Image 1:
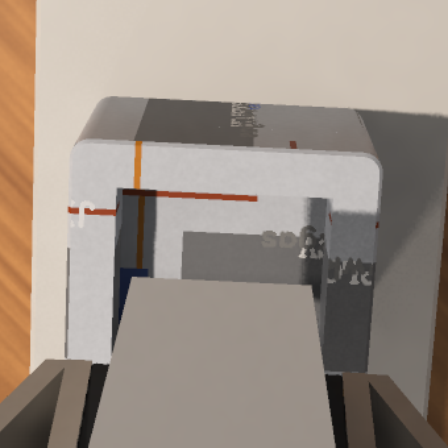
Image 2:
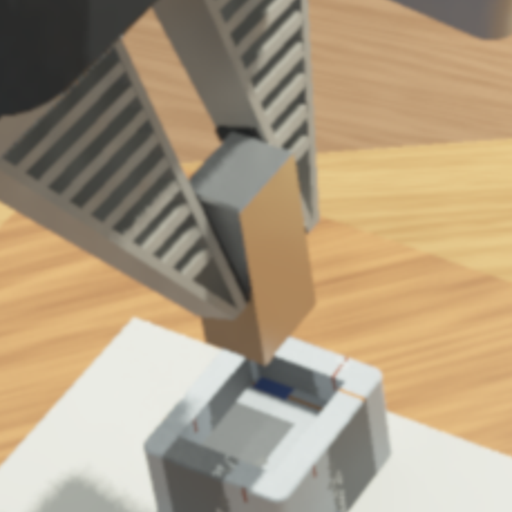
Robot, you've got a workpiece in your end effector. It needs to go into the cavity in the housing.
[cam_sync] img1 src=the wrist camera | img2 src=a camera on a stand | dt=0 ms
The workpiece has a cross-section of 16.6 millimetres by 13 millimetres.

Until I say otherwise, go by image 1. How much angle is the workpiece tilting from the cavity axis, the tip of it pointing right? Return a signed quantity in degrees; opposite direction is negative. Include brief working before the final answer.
Tip at (218, 344)
10 mm back along its center line: (216, 393)
If it were straight, that would be at (216, 393)
The difference has a component of 0.0 px right
At about 11.66 px/mm, that's 0.0 / 11.66 = 0.0 mm
Its rear end leans asin(0.0 / 10) = 0° that way
Final answer: 0

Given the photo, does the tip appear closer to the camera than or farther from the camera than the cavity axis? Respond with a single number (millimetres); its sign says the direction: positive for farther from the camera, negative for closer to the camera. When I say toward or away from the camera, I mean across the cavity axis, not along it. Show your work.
Image 1: tip at (218, 344), cavity at (220, 280)
Image 2: tip at (261, 325), cavity at (263, 408)
Let g be the gap along the axis, d the offset away from image 1's camera, and s the offset to the right in image 1
s ≈ 0.1 mm
In image 1 it looks 5.9 mm out along the axis: 0.37 g + 0.93 d = 5.9
In image 2 it looks 14.7 mm out along the axis: 0.68 g + 0.48 d - 0.55 s = 14.7
Solving: g = 23.9 mm, d = -3.2 mm
Final answer: -3.2

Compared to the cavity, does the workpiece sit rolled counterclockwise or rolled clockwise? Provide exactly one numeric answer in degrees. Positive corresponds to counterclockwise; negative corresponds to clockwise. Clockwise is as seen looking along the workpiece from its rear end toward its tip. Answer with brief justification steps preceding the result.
Across its tip, its midline runs from (135, 340) to (300, 347)
Matched to the cavity, that would run from (135, 340) to (300, 347)
So it's rolled about 0°
Final answer: 0

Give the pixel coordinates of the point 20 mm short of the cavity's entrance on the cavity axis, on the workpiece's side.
(216, 356)

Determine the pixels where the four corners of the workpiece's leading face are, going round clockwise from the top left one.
(138, 280), (304, 288), (297, 406), (133, 398)

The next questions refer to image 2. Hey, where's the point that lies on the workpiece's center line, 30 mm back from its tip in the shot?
(241, 207)

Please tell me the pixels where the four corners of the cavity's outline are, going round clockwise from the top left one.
(253, 347), (346, 381), (273, 472), (179, 436)

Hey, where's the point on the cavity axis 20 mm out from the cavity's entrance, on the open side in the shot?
(250, 334)

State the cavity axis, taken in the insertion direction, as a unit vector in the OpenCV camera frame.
[-0.01, 0.80, 0.60]

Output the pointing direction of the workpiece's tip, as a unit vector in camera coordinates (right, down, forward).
[-0.01, 0.80, 0.61]

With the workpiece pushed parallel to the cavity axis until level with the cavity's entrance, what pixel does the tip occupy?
(276, 414)

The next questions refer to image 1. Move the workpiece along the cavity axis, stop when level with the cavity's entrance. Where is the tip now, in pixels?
(223, 254)
